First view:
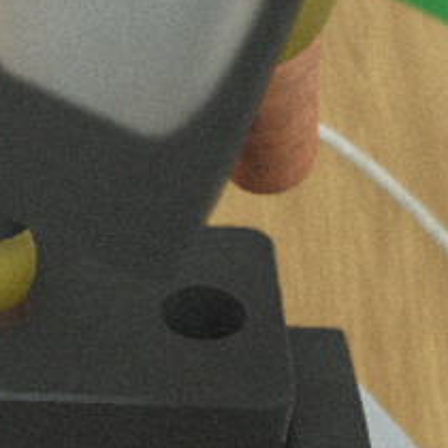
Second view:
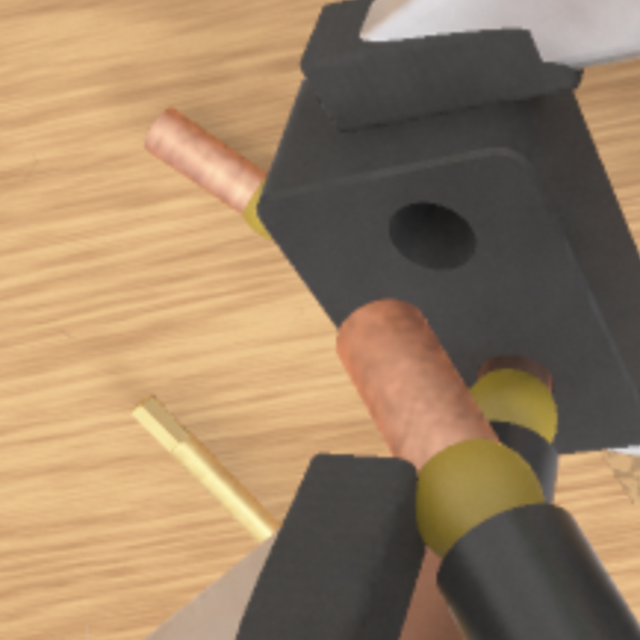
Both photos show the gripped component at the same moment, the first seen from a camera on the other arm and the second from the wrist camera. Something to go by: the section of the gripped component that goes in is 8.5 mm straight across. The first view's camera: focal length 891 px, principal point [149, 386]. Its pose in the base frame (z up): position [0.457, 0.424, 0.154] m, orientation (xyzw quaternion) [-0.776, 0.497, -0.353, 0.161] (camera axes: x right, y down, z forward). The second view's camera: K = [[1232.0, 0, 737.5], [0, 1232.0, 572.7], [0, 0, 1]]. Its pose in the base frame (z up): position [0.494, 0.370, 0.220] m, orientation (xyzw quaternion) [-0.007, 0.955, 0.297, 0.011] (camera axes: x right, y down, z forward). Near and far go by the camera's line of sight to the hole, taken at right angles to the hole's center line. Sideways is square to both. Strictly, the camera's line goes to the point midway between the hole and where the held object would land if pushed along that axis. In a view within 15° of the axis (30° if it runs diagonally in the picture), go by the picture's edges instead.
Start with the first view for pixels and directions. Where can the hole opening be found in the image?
[203, 312]
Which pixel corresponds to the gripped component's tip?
[268, 154]
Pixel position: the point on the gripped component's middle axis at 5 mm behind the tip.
[266, 122]
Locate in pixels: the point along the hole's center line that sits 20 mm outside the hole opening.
[220, 131]
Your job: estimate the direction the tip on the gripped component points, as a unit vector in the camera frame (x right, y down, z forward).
[0.16, 0.28, 0.95]
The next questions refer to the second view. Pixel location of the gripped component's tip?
[380, 334]
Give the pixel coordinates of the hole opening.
[432, 237]
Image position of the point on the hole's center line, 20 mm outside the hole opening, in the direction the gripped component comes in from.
[397, 382]
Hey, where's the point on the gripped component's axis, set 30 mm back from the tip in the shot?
[521, 579]
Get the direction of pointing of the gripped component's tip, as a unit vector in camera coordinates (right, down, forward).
[-0.51, -0.75, 0.43]
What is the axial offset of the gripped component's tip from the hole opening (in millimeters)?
18.0 mm
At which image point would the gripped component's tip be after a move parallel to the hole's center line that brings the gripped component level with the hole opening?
[413, 203]
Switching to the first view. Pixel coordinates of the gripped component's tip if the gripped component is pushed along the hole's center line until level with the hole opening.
[246, 314]
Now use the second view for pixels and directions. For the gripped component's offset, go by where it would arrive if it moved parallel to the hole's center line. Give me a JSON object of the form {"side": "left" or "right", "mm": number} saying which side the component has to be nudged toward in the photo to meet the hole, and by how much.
{"side": "right", "mm": 2.5}
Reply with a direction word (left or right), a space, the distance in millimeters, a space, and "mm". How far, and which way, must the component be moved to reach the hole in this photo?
right 2.5 mm
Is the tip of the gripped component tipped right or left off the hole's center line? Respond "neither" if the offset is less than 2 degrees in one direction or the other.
Left
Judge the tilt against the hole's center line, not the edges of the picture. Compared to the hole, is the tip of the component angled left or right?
Left.
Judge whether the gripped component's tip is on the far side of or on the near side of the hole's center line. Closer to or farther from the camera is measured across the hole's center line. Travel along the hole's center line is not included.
Near side
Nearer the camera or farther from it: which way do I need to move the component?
Farther from it.
